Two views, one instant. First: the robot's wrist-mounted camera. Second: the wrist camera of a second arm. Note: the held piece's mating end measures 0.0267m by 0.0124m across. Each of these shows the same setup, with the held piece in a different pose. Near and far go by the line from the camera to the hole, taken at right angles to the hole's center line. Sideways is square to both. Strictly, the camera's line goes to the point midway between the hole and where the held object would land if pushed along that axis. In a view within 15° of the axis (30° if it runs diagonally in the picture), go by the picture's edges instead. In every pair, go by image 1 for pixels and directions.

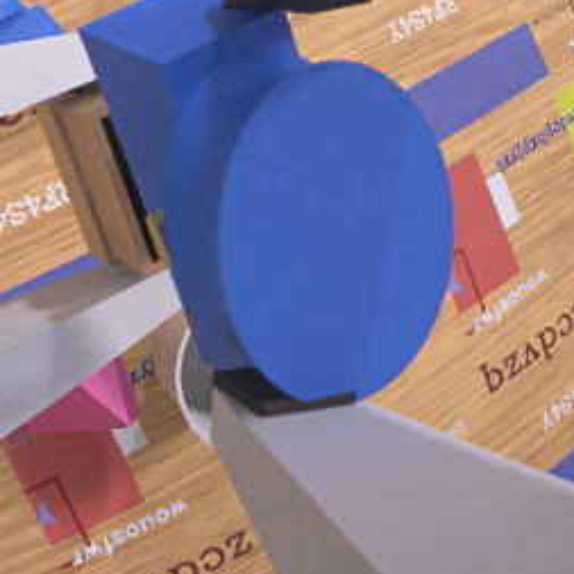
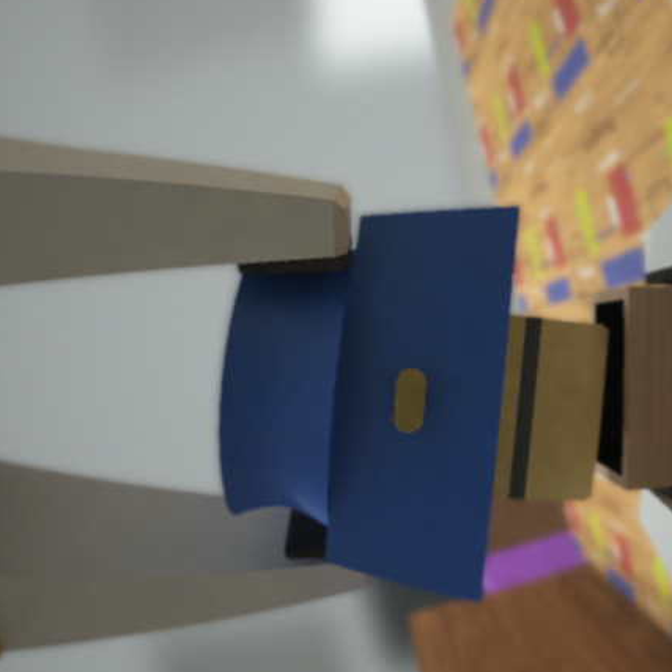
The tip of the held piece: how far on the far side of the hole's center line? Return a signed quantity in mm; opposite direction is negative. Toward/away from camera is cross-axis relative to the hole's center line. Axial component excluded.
-2

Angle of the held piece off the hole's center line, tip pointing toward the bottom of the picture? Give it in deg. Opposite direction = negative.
-5

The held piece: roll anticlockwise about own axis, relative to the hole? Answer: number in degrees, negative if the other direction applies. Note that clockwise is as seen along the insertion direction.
+3

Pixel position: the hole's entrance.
(159, 178)

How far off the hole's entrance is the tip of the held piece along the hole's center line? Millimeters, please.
3 mm

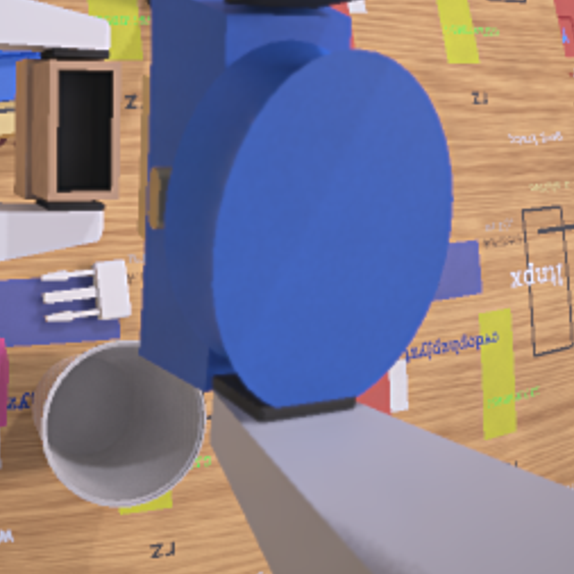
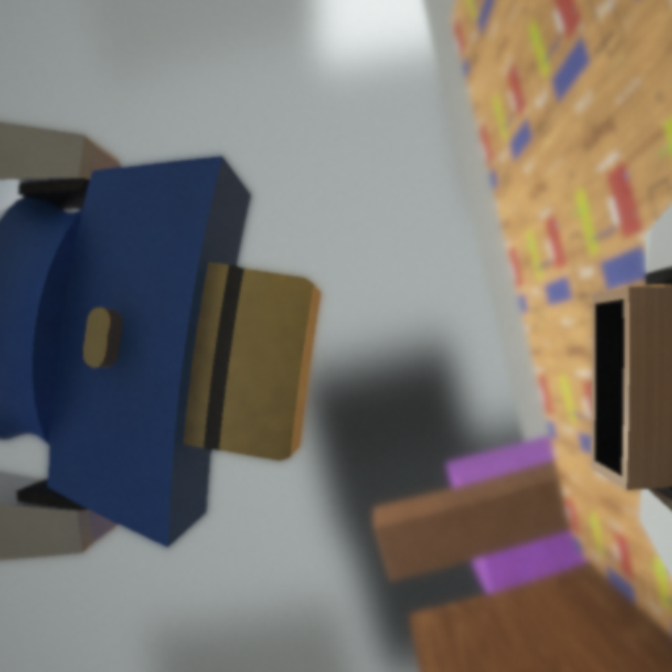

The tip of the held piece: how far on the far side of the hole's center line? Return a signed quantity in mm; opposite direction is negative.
+2

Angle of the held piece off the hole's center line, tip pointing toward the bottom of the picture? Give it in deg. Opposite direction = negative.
-8

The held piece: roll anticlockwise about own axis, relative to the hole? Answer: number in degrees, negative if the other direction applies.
+2

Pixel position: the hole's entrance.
(85, 131)

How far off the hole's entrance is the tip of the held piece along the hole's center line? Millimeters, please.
47 mm

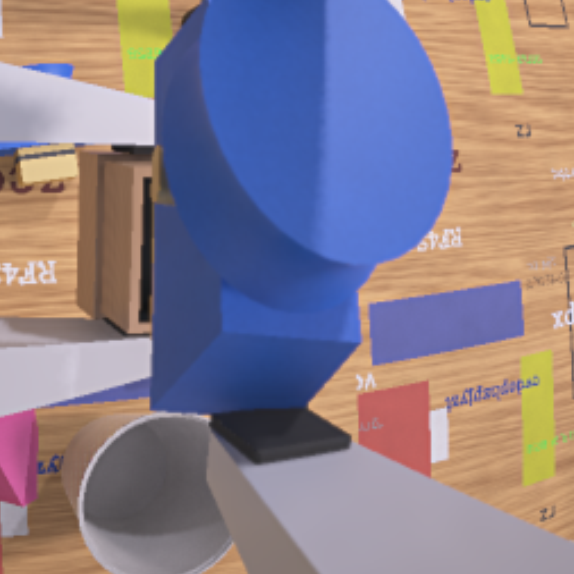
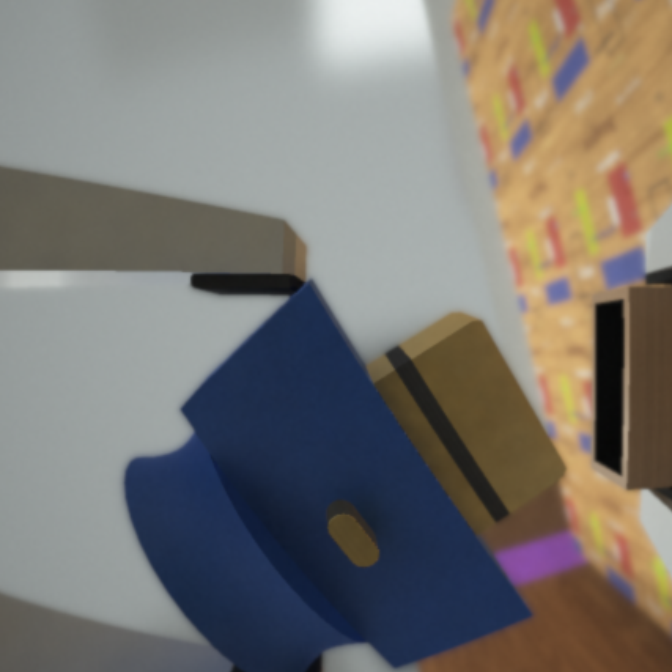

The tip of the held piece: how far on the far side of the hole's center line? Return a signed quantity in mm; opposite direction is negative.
-4

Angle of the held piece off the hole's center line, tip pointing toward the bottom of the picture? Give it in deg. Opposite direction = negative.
+28

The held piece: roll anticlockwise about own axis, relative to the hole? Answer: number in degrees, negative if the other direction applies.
-10

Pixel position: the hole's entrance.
(173, 250)

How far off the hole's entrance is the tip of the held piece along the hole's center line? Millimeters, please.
16 mm

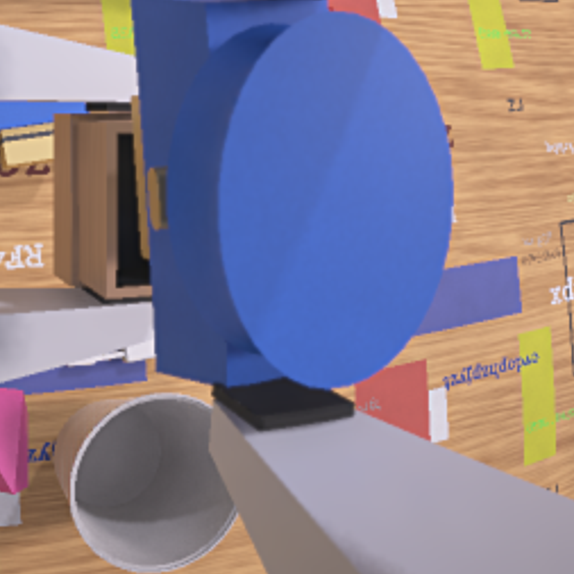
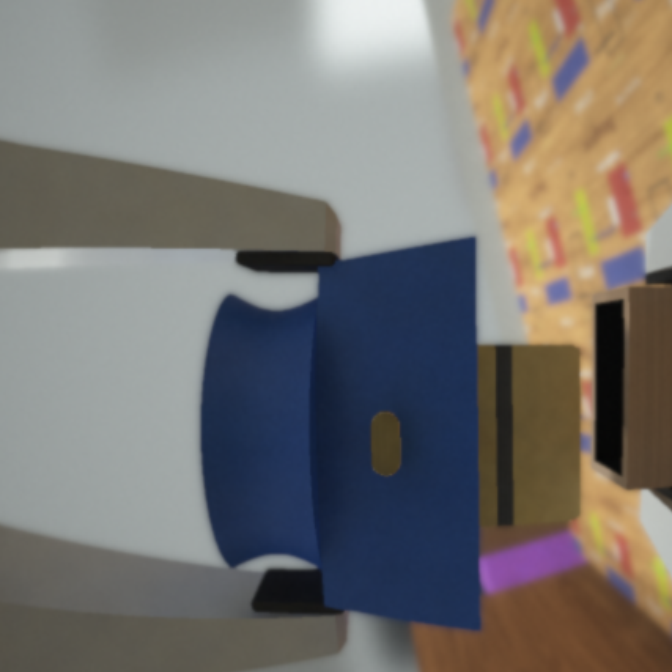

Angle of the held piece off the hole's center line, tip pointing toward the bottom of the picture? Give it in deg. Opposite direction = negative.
0

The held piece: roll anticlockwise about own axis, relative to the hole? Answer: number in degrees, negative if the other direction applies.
+4

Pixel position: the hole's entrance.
(150, 209)

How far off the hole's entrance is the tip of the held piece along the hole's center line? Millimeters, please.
6 mm
